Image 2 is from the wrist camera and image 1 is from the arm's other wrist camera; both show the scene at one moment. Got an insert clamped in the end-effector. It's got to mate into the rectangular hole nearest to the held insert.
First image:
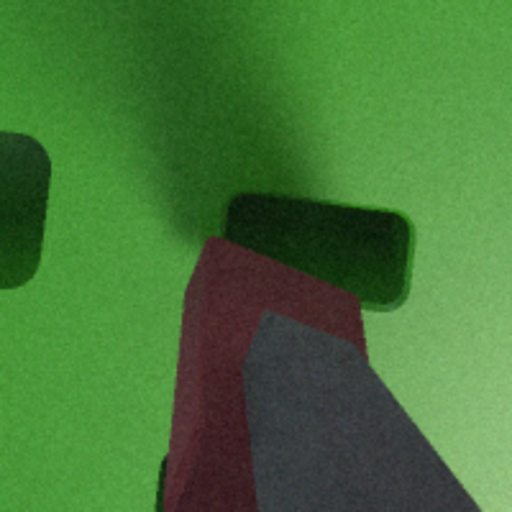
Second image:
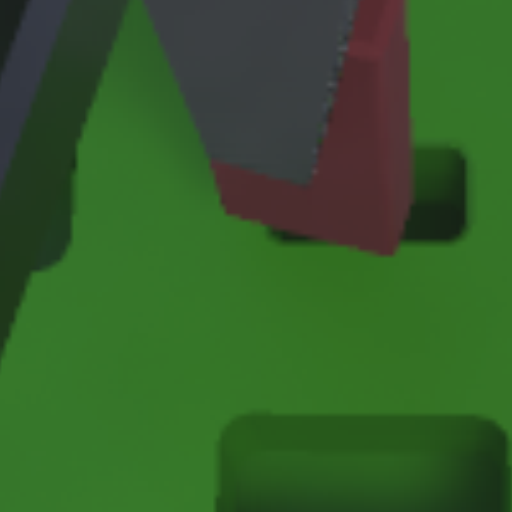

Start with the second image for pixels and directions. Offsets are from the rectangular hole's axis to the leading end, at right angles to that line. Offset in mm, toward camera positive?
2 mm
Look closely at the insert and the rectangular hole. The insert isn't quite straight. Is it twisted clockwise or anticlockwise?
clockwise
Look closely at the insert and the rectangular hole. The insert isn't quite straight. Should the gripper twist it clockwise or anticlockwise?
anticlockwise
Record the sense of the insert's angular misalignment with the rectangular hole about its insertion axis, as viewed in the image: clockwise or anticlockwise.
clockwise
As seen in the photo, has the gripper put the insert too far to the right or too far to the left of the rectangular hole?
It has put it too far to the left.
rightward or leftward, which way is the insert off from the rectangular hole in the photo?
leftward
